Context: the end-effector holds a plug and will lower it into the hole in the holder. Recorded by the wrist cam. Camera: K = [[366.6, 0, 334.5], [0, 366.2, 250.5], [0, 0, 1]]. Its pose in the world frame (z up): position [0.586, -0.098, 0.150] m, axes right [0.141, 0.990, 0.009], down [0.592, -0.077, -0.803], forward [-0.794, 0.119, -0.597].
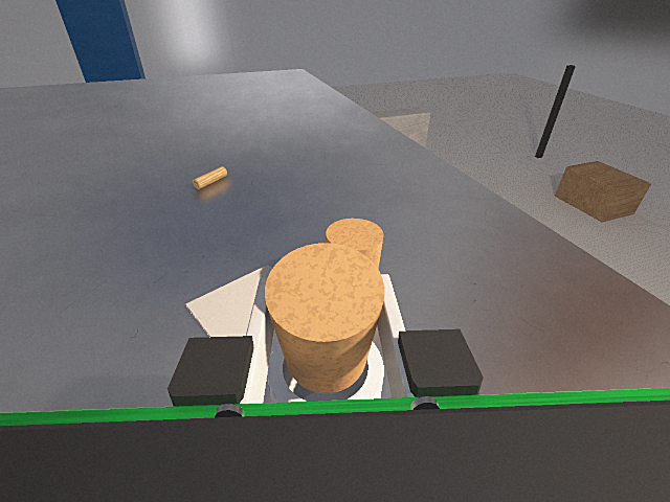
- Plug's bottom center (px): x=326, y=353
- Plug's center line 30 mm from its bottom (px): x=325, y=305
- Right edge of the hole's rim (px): x=368, y=364
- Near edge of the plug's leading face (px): x=327, y=393
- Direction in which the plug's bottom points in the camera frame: [-0.01, 0.66, 0.75]
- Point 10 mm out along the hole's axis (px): x=325, y=346
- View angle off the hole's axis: 36.1 degrees
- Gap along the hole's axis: 5.1 mm
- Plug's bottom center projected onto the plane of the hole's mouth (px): x=326, y=362
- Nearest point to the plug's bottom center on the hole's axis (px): x=325, y=355

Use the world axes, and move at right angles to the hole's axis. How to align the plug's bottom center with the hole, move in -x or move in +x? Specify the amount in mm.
+x, 0.9 mm

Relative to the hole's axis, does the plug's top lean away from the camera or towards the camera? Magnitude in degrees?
Towards, 12.3 degrees

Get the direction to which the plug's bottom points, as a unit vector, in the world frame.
[-0.21, 0.03, -0.98]

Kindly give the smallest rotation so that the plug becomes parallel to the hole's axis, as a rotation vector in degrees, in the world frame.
[-2, -12, 0]

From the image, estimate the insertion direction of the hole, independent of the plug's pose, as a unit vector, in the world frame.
[0.00, 0.00, -1.00]

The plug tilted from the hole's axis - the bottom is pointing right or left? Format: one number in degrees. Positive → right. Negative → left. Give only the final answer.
0.5

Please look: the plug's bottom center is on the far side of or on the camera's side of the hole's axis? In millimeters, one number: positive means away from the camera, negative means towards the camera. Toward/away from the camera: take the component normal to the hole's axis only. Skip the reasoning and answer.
1.0
